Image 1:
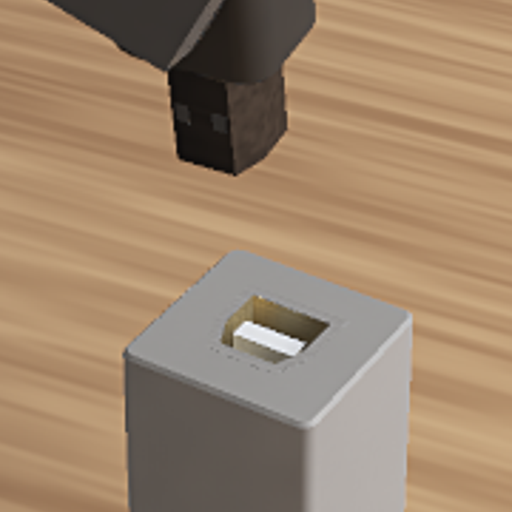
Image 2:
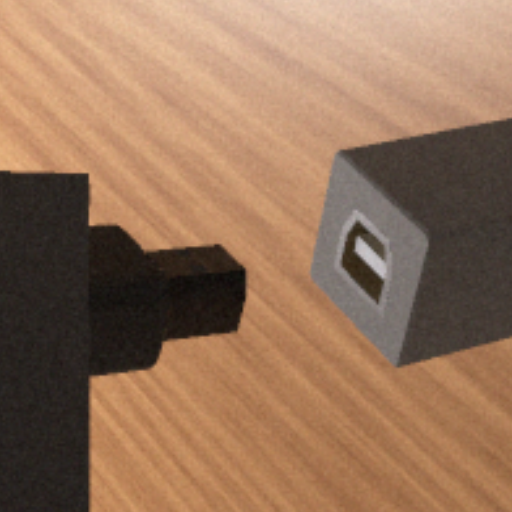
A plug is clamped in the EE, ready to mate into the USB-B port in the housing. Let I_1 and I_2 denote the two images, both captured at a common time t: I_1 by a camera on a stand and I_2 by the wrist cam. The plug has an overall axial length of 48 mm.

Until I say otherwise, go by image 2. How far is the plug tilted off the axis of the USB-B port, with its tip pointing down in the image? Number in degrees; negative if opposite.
5.4
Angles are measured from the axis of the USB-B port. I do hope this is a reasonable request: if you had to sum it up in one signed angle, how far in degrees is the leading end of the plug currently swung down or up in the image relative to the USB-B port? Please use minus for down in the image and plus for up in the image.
-5.4°
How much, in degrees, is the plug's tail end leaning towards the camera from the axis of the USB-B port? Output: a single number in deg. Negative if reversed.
5.1
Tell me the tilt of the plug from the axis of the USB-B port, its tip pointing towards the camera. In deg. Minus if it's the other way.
-5.1
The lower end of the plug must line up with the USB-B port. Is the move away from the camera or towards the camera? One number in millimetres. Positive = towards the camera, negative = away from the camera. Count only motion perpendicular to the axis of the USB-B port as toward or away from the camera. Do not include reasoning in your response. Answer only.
-3.9
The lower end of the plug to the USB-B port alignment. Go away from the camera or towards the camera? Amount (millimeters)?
3.9 mm away
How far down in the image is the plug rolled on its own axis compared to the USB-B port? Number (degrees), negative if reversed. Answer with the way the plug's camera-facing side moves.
-4.2
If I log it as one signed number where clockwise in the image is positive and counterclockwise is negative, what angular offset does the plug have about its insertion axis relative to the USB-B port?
-4.2°
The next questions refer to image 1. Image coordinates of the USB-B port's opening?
(269, 331)
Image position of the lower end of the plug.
(227, 144)
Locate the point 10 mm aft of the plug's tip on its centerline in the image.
(217, 52)
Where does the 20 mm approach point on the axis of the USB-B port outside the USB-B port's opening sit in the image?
(270, 148)
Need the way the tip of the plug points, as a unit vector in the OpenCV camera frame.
[0.03, 0.77, 0.64]
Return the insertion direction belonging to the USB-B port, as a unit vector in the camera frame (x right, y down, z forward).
[-0.03, 0.83, 0.55]
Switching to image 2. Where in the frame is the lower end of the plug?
(227, 284)
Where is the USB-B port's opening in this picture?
(365, 258)
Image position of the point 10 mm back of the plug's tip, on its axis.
(150, 293)
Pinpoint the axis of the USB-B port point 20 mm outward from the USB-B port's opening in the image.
(221, 291)
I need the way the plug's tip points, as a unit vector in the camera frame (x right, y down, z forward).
[0.86, -0.07, 0.50]
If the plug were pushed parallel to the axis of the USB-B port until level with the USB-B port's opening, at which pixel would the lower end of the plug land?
(382, 250)
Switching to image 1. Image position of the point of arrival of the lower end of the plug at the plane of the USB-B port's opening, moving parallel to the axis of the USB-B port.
(228, 339)
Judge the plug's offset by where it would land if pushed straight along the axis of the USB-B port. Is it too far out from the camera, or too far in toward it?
Too far in toward the camera, 1.2 mm.
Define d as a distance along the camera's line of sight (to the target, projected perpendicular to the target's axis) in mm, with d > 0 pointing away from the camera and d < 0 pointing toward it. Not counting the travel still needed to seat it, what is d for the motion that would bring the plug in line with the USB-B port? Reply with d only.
1.2
